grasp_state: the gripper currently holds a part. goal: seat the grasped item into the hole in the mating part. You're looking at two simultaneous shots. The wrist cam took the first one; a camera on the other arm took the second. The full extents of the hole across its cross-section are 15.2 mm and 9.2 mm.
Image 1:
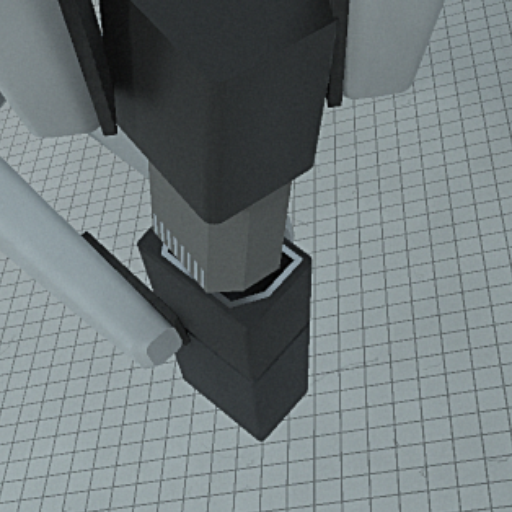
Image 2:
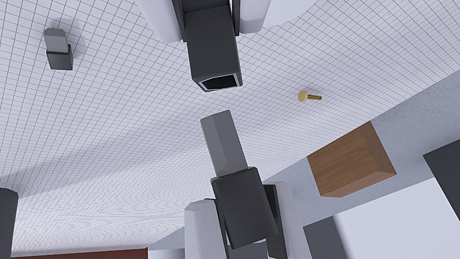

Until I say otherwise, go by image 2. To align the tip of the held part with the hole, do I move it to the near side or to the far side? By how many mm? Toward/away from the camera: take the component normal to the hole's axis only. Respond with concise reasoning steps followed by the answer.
Image 2: tip at (213, 117), hole at (219, 83)
Image 1: tip at (210, 243), hole at (223, 250)
Let g be the gap along the axis, d the offset away from image 2's camera, and s the offset to the right in image 2
s ≈ -3.3 mm
In image 2 it looks 9.8 mm out along the axis: 0.97 g + 0.23 d = 9.8
In image 1 it looks 1.0 mm out along the axis: 0.46 g - 0.74 d + 0.49 s = 1.0
Solving: g = 9.5 mm, d = 2.4 mm
=> Near side, 2.4 mm
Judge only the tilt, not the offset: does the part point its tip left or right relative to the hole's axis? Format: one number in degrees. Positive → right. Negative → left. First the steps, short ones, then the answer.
Tip at (213, 117)
30 mm back along its center line: (244, 216)
If it were straight, that would be at (228, 219)
The difference has a component of 16.3 px right
At about 3.45 px/mm, that's 16.3 / 3.45 = 4.7 mm
Its rear end leans asin(4.7 / 30) = 9° that way, so its tip points left
=> -9
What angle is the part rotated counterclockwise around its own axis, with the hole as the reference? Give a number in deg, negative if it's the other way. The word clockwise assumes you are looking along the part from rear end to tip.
-11
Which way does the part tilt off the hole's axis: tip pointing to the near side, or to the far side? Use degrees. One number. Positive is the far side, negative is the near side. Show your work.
If it were straight, the part would be seen about 83° from end-on
It's seen about 82° from end-on
Its rear end leans 83 - 82 = 1° to the near side, so its tip points to the far side
=> 1
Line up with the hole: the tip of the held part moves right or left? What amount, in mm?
Right, 3.3 mm
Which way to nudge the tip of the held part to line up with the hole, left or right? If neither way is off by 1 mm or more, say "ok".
Right
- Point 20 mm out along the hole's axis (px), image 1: (209, 161)
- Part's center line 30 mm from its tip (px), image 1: (214, 38)
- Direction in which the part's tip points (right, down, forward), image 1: [-0.06, 0.42, 0.91]
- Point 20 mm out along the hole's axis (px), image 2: (230, 151)
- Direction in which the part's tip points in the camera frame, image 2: [-0.30, -0.95, 0.10]
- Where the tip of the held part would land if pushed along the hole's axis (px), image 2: (209, 86)
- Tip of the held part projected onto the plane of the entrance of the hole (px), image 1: (216, 280)
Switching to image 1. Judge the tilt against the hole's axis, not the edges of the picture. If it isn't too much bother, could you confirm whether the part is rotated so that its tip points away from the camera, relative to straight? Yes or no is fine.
No
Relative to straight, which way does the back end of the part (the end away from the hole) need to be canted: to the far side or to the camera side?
Camera side
